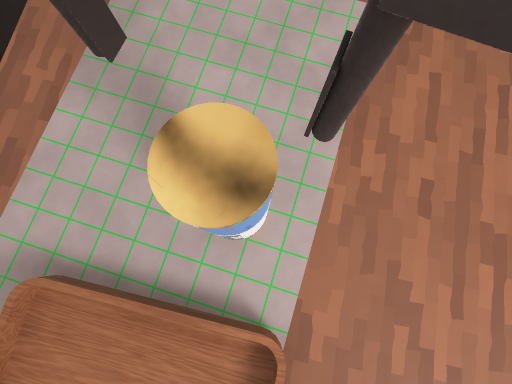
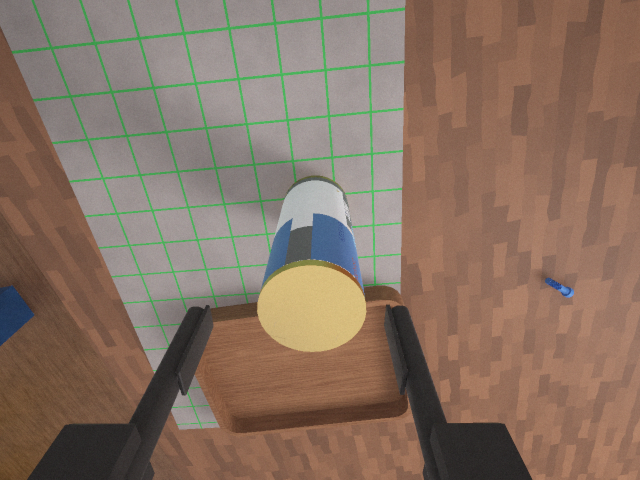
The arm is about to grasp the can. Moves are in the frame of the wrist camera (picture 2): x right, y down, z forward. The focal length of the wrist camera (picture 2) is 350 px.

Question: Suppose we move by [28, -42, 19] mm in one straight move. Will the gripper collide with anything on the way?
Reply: No.

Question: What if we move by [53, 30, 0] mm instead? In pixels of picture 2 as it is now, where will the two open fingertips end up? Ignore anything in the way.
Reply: [343, 389] and [516, 389]

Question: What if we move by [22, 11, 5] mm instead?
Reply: [268, 339] and [435, 339]
